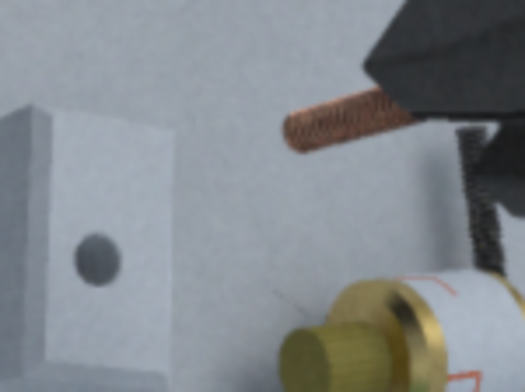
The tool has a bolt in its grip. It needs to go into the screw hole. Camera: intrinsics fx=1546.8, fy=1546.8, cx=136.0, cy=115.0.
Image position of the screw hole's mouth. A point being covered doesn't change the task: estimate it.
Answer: [98, 260]
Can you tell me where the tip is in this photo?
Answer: [297, 133]
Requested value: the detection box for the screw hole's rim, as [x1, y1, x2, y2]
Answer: [76, 234, 120, 286]
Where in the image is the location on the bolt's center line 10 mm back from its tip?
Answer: [358, 116]
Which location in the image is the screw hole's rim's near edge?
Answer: [77, 267]
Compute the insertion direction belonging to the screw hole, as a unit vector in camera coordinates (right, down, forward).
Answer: [-0.54, 0.23, 0.81]
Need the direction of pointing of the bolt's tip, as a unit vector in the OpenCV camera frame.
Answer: [-0.56, 0.19, 0.80]
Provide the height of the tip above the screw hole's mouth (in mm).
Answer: 31.5 mm
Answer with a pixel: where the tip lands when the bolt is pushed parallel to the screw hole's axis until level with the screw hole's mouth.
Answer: [144, 185]
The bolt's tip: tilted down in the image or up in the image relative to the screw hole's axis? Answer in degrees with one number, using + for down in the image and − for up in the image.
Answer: -2
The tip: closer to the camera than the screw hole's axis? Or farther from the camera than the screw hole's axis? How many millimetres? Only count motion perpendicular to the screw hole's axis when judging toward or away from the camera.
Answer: farther, 10.1 mm
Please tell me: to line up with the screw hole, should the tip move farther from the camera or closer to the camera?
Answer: closer
